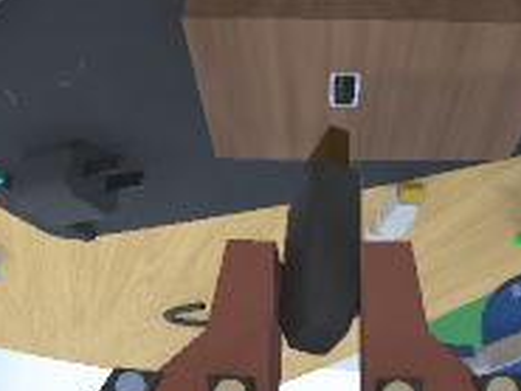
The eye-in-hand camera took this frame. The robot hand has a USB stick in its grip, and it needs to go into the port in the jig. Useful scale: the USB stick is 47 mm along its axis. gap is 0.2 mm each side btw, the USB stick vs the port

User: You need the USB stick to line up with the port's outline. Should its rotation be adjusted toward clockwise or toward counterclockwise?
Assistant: It should be adjusted toward counterclockwise.
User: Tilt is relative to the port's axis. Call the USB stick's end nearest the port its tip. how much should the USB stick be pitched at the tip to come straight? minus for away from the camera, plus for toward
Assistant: +19.8°
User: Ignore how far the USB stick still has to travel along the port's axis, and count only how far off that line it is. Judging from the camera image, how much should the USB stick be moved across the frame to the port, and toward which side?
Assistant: 4 mm toward the right
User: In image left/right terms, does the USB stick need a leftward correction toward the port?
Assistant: No
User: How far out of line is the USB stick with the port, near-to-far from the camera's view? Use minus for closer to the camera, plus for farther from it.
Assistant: -6 mm
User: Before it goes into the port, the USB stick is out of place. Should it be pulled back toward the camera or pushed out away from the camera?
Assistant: Pushed out
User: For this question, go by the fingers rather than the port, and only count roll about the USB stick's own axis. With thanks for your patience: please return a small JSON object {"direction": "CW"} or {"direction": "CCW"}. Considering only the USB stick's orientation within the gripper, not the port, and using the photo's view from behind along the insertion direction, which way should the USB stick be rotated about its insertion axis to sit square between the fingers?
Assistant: {"direction": "CCW"}
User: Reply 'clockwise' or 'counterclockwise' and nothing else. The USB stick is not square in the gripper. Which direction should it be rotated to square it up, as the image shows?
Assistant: counterclockwise
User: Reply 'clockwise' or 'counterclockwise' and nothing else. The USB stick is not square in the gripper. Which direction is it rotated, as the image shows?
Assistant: clockwise
